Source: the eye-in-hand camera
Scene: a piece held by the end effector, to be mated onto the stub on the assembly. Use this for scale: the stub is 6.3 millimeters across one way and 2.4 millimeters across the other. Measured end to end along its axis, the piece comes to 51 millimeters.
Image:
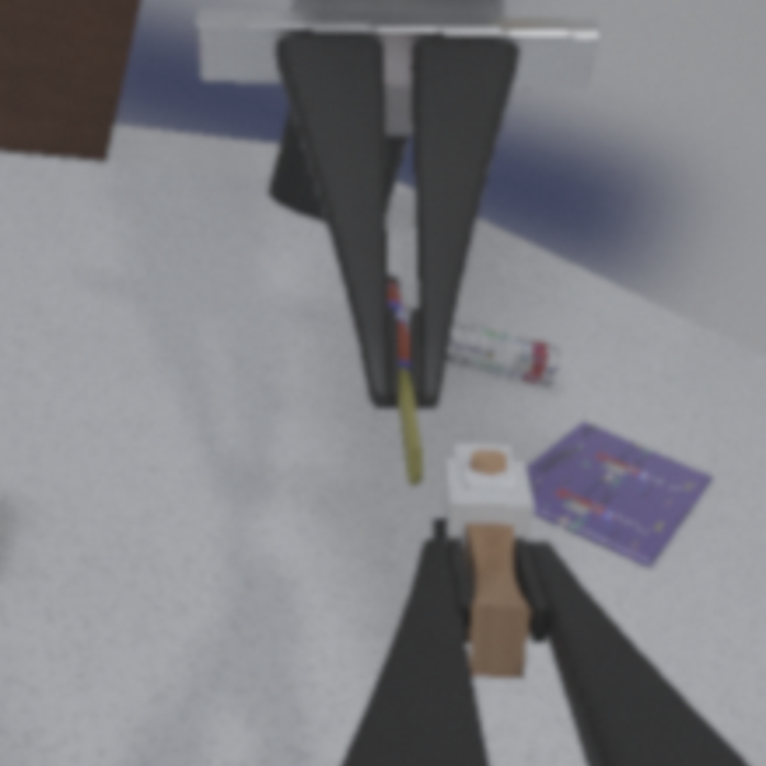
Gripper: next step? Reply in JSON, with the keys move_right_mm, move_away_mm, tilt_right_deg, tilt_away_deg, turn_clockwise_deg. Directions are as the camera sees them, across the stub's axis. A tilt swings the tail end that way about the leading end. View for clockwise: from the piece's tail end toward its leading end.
{"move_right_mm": -9.4, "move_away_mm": -4.6, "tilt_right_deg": 3, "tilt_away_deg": 0, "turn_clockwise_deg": 0}
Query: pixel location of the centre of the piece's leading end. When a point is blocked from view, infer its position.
[479, 482]
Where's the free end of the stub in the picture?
[415, 466]
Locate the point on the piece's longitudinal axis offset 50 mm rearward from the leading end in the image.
[498, 637]
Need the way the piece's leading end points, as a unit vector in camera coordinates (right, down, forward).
[0.02, -0.31, 0.95]
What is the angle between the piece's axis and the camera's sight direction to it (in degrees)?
22 degrees
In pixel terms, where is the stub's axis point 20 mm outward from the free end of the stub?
[422, 515]
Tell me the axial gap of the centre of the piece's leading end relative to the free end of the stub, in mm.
0 mm
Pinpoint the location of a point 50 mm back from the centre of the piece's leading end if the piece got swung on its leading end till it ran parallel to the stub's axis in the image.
[522, 631]
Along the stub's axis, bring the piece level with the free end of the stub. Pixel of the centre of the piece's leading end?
[479, 481]
